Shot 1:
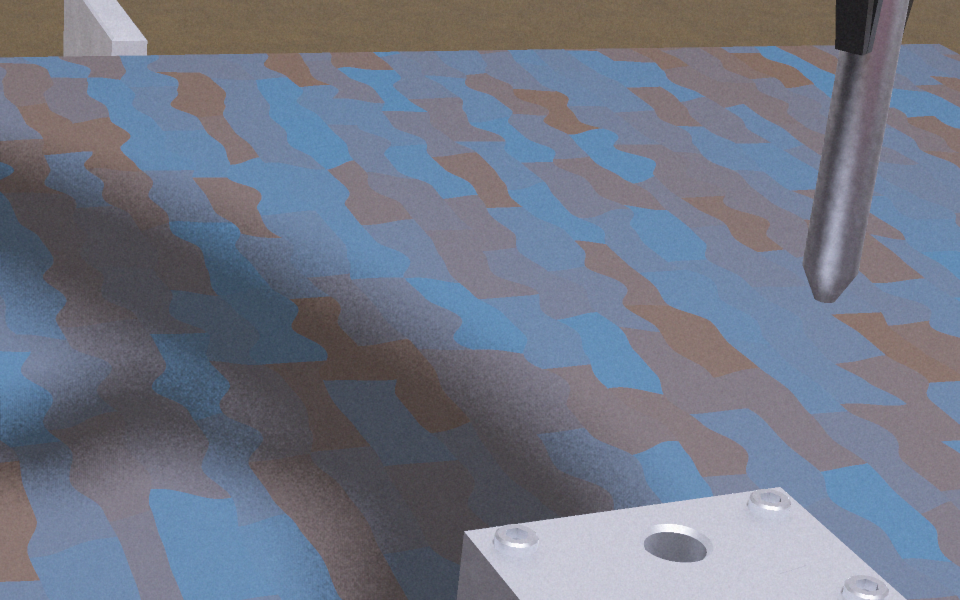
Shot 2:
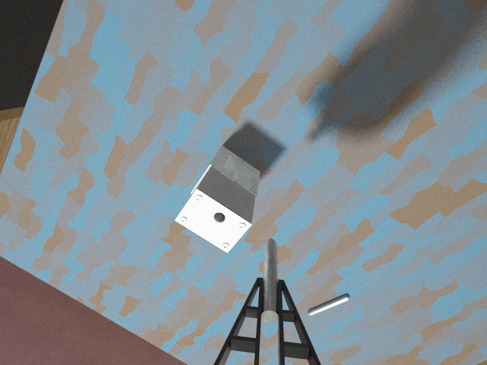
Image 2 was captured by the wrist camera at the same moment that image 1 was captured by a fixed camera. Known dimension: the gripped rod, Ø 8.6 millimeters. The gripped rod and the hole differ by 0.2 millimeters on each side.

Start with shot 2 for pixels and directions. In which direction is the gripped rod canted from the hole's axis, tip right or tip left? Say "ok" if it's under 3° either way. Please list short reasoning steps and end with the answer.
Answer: Tip at [271, 240]
50 mm back along its center line: [270, 293]
If it were straight, that would be at [270, 293]
The difference has a component of 0.0 px right
At about 1.82 px/mm, that's 0.0 / 1.82 = 0.0 mm
Its rear end leans asin(0.0 / 50) = 0° that way
So: ok
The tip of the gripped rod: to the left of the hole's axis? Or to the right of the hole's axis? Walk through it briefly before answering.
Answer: Tip at [271, 240], hole at [219, 217]
Gap along the axis ≈ 25.2 mm
Pushed straight in, it lands at [271, 221]
Its miss has a component of 51.8 px right
Scale that way ≈ 1.23 px/mm
Offset = 51.8 / 1.23 = 42.1 mm
So: right
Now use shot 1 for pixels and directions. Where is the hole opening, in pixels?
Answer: [676, 542]
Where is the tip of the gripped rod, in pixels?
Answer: [824, 298]
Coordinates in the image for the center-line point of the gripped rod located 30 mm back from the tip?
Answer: [858, 114]
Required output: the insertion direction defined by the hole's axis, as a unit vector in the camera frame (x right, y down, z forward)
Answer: [-0.10, 0.91, 0.40]
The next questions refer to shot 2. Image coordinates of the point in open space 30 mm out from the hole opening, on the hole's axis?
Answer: [211, 239]
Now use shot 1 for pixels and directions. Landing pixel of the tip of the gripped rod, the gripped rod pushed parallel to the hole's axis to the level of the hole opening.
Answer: [798, 442]
